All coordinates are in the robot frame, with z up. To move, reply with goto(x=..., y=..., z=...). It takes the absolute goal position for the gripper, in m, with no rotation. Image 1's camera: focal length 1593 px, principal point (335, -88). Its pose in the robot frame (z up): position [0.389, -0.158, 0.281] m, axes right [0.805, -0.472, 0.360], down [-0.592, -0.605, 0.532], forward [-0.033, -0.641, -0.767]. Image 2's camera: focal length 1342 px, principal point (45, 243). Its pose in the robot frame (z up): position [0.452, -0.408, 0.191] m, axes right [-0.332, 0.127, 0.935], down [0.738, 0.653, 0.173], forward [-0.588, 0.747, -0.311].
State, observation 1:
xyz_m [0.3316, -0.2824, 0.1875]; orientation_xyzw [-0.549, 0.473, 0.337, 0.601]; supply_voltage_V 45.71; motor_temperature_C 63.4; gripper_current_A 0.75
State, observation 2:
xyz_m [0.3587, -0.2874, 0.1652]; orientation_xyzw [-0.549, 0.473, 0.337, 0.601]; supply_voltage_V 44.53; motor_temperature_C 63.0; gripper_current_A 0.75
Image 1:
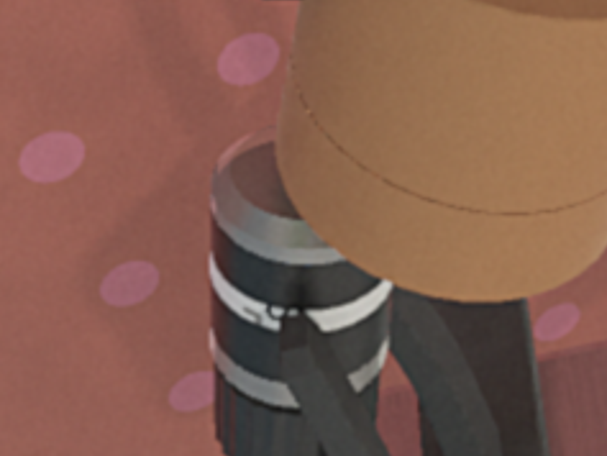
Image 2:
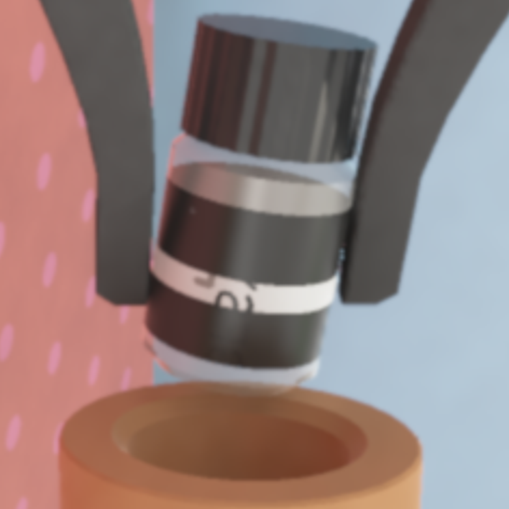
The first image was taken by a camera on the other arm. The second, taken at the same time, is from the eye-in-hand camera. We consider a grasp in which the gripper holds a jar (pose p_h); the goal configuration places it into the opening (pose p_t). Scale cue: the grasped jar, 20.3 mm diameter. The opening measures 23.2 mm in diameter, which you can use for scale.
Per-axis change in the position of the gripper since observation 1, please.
[0.0271, -0.0050, -0.0223]
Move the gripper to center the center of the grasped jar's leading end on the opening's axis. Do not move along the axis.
goto(x=0.3698, y=-0.2964, z=0.1696)
